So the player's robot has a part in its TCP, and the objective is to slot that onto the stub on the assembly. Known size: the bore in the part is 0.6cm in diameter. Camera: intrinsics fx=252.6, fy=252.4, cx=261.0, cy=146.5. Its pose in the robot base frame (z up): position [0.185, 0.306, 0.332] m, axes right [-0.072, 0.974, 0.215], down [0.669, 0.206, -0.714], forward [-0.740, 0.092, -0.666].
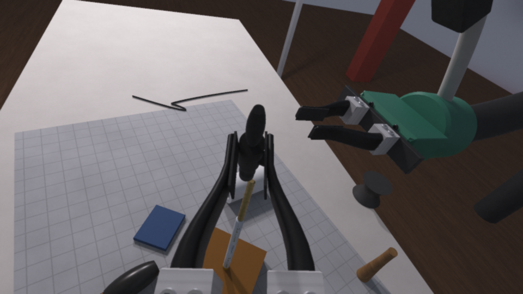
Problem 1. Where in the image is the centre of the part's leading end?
(246, 174)
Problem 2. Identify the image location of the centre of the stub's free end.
(251, 180)
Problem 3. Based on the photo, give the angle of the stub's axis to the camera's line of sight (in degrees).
40°
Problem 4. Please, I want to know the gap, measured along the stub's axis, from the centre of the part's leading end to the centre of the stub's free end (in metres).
0.008 m
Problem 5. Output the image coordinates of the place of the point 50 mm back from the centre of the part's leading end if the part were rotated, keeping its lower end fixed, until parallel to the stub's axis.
(262, 117)
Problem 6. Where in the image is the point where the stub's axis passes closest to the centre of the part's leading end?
(254, 173)
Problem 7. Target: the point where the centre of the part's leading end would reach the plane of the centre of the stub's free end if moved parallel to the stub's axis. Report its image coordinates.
(244, 181)
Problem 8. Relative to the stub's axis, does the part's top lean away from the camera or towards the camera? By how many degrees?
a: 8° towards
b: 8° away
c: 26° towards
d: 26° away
c
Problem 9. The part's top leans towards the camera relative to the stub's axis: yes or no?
yes
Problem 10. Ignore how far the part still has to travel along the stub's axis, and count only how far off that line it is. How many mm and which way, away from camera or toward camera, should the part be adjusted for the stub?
3 mm away from the camera.
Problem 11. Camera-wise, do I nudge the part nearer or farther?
farther
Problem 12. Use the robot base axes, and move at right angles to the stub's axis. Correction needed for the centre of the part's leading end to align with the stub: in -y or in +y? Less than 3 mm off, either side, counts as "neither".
+y
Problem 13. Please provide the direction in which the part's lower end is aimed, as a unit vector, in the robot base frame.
[-0.44, 0.06, -0.90]
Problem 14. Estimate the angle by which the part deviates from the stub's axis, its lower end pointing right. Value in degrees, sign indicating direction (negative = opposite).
1
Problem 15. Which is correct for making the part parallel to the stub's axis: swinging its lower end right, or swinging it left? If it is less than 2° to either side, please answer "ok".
ok
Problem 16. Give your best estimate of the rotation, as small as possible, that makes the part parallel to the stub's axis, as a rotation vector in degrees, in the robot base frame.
[-3, -26, 0]
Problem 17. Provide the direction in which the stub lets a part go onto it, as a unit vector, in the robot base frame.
[0.00, 0.00, -1.00]
